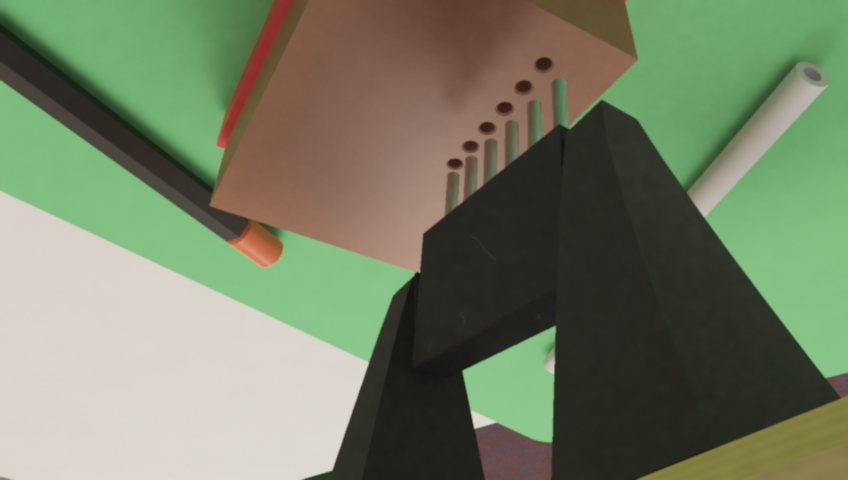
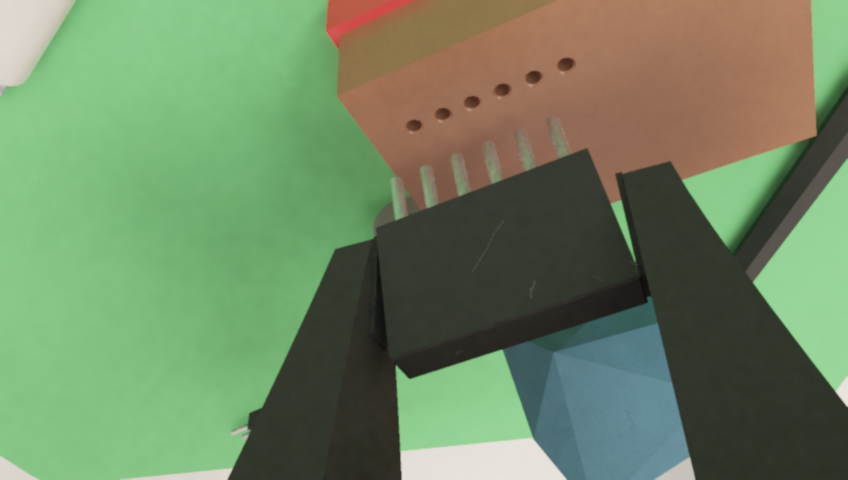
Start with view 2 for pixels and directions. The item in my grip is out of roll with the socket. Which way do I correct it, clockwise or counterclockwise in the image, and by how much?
Counterclockwise, by 3°.
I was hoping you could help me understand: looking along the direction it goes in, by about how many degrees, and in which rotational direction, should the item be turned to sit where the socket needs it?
3° counterclockwise
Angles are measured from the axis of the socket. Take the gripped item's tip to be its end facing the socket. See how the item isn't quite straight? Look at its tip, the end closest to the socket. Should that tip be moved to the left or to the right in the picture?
Right
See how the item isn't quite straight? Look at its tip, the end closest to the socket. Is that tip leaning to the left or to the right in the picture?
Left
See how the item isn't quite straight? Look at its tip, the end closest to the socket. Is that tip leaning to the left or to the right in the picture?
Left
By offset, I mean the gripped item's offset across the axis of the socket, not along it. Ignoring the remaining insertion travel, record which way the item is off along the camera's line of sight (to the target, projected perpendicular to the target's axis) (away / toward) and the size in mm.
Away, 3.3 mm
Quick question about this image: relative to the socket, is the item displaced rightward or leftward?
It's displaced leftward.
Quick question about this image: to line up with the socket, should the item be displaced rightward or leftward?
It should be displaced rightward.
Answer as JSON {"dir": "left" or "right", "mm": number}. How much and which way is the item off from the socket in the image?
{"dir": "left", "mm": 3.6}
